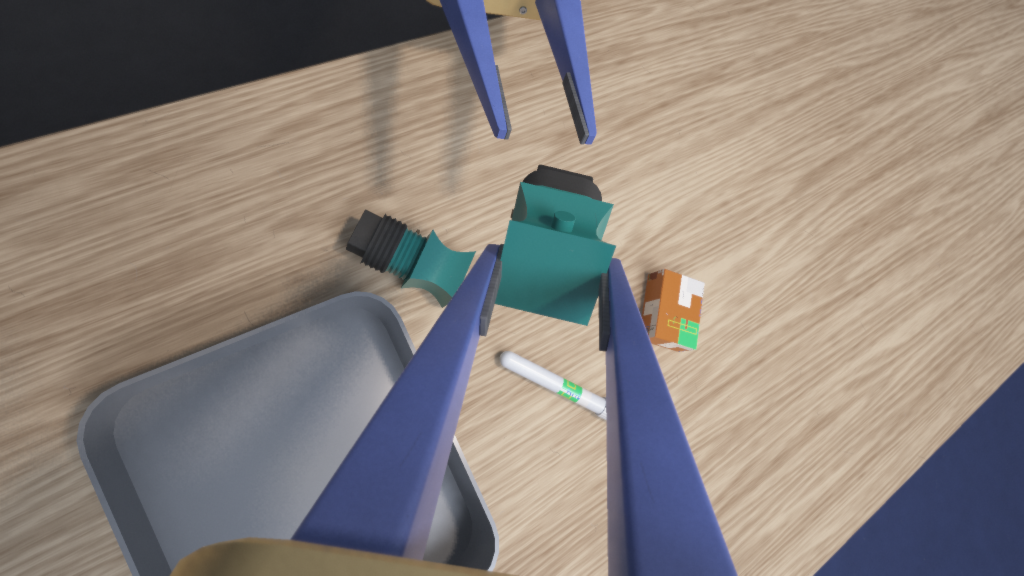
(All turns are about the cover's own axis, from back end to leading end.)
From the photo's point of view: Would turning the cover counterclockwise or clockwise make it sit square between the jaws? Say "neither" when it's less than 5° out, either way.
Counterclockwise
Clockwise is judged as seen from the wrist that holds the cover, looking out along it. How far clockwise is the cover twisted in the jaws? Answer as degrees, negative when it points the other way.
8
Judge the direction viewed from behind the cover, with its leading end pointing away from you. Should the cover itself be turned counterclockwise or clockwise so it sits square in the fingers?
Counterclockwise
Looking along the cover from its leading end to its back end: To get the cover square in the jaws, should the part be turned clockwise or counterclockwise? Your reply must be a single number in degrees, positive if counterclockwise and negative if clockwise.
-8
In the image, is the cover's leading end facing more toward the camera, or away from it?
Away
